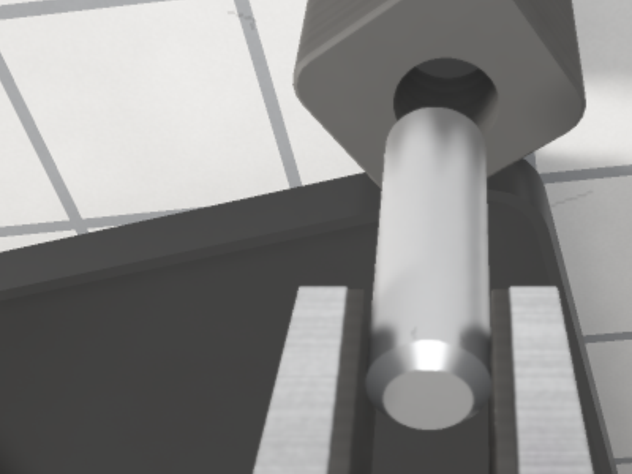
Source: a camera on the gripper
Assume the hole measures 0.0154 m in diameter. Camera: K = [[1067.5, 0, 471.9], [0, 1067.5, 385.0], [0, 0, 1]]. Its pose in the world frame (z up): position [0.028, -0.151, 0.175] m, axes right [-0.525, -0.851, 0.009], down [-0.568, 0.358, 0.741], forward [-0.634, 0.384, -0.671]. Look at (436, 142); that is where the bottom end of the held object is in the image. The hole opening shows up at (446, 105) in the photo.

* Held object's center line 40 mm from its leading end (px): (429, 345)
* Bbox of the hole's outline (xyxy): [393, 57, 499, 149]
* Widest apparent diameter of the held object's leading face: 70 px
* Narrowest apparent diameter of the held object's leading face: 59 px
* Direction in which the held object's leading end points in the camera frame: [-0.01, -0.73, 0.69]
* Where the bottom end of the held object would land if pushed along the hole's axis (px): (437, 100)
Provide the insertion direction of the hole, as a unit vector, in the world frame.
[0.00, 0.00, -1.00]
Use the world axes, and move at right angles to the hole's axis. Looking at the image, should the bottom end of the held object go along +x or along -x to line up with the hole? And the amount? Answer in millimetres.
-x, 1.4 mm
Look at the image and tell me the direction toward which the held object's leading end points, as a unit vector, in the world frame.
[-0.02, 0.01, -1.00]
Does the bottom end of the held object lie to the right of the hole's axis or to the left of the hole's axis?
Left
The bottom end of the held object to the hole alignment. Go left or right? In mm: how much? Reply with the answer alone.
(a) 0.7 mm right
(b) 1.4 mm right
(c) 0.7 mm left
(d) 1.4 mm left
b
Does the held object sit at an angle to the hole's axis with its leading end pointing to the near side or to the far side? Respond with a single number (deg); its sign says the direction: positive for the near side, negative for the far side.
-1
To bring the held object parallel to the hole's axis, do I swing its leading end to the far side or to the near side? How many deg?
Near side, 1°
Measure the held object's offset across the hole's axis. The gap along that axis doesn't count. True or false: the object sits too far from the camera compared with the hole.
False
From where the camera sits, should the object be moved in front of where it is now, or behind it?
behind
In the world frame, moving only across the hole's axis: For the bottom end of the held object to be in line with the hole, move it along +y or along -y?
-y
